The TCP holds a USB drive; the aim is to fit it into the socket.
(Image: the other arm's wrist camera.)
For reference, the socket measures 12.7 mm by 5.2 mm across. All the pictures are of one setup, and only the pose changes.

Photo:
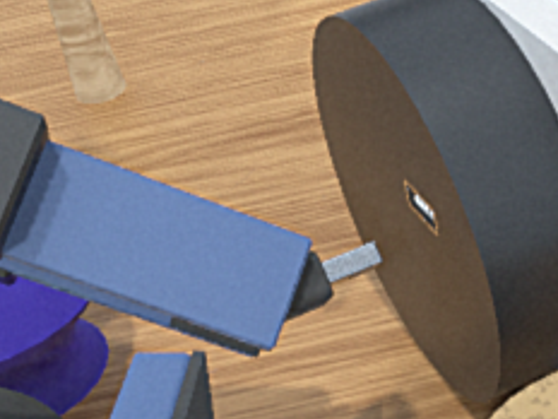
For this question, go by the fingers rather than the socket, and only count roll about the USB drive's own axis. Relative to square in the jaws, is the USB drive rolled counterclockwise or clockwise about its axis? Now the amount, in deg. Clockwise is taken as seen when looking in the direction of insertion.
counterclockwise, 2°
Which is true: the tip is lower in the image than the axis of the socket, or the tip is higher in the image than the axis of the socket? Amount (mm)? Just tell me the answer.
lower, 5 mm
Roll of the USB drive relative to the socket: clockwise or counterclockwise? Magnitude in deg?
counterclockwise, 43°
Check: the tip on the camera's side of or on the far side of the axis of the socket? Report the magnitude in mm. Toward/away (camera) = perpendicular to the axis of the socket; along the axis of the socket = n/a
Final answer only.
far side, 5 mm

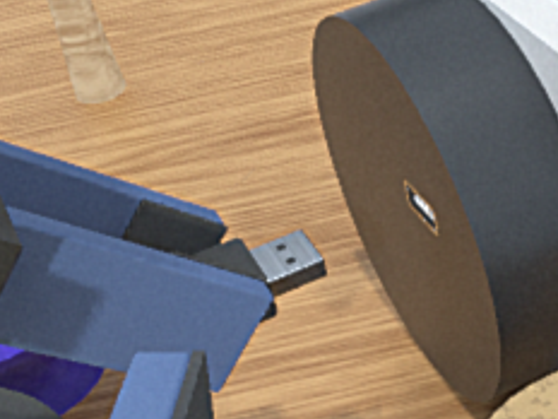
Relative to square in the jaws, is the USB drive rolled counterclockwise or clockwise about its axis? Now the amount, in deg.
0°
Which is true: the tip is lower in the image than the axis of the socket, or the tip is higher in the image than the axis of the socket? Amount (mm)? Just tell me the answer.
0 mm
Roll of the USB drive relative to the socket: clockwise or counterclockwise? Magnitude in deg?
0°
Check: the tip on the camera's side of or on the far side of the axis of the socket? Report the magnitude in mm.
0 mm

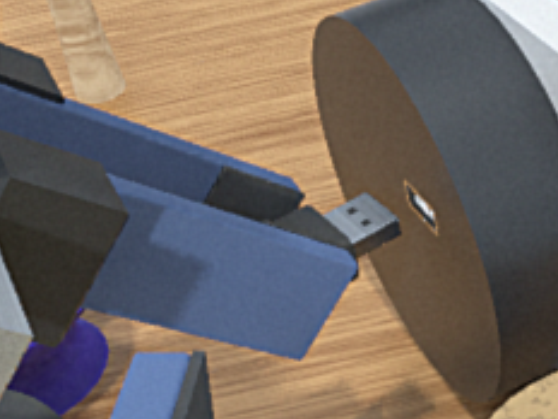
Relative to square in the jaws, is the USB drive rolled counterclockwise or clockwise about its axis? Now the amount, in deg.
0°
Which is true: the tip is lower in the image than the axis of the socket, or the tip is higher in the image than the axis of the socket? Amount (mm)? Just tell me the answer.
higher, 2 mm
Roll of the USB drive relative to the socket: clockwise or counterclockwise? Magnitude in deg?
clockwise, 2°
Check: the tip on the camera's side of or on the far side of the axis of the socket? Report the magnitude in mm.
camera's side, 1 mm

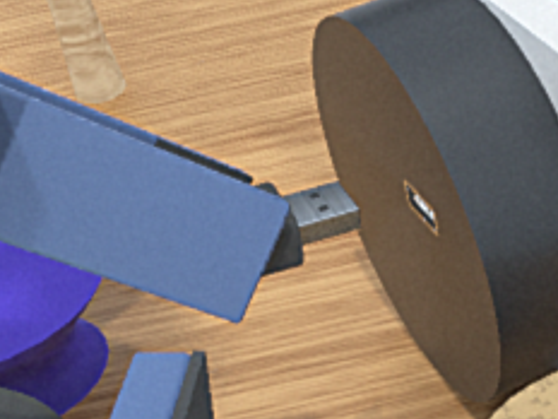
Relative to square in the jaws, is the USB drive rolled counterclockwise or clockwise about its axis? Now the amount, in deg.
clockwise, 15°
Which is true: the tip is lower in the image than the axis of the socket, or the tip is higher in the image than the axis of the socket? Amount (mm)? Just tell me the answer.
higher, 6 mm
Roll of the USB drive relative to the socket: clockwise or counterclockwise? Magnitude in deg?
counterclockwise, 4°
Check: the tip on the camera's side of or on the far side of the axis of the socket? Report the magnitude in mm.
camera's side, 20 mm

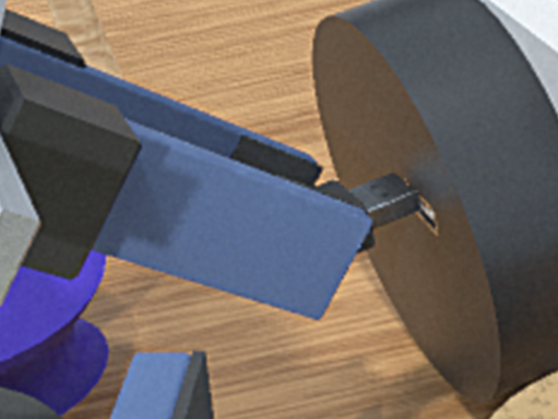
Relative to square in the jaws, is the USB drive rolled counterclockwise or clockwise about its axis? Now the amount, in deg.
counterclockwise, 4°
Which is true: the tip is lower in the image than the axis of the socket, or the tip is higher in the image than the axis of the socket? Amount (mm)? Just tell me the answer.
higher, 4 mm
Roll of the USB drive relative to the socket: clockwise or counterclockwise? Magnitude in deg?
counterclockwise, 9°
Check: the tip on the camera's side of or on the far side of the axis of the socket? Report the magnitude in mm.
0 mm

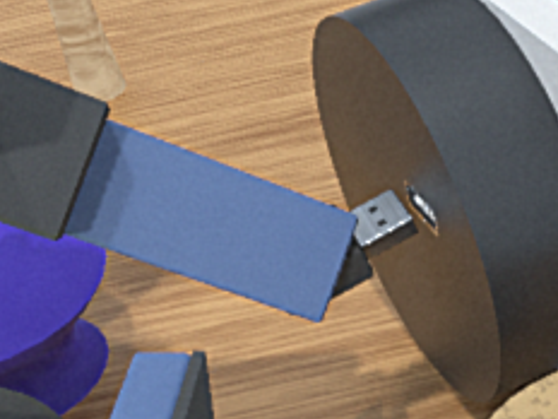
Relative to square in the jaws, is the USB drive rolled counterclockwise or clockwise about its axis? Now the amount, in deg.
clockwise, 29°
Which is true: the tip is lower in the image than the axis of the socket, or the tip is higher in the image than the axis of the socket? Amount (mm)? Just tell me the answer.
higher, 1 mm
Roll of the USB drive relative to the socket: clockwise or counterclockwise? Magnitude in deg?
0°
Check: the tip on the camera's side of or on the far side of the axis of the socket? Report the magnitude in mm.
far side, 5 mm

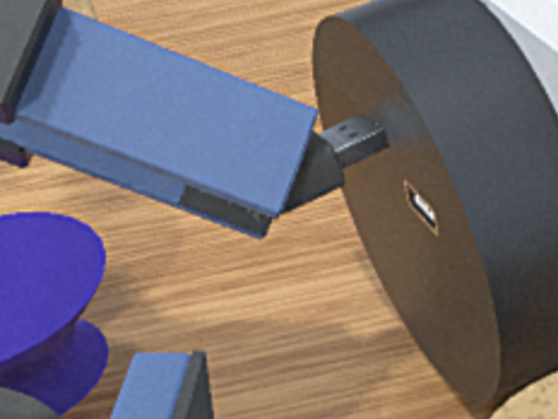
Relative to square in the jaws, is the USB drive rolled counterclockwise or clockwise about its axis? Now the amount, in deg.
clockwise, 31°
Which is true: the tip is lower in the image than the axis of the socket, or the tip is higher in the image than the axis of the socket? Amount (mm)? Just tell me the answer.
higher, 18 mm
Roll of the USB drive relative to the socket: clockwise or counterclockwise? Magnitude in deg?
counterclockwise, 10°
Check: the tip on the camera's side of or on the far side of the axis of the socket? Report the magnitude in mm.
far side, 9 mm

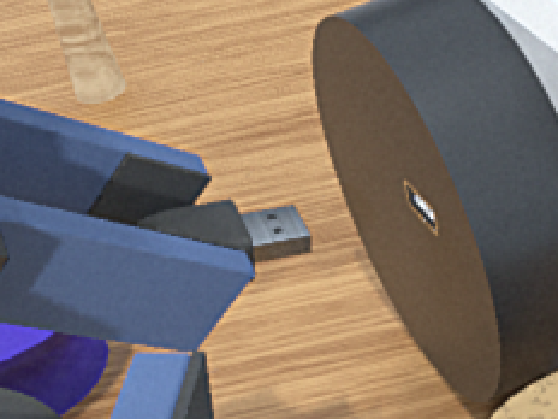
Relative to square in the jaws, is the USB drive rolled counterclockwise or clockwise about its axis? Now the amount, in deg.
counterclockwise, 14°
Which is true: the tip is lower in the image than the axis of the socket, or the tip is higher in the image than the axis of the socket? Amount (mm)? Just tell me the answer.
higher, 5 mm
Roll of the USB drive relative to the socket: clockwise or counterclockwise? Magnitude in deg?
counterclockwise, 1°
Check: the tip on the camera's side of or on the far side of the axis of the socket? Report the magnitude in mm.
far side, 1 mm
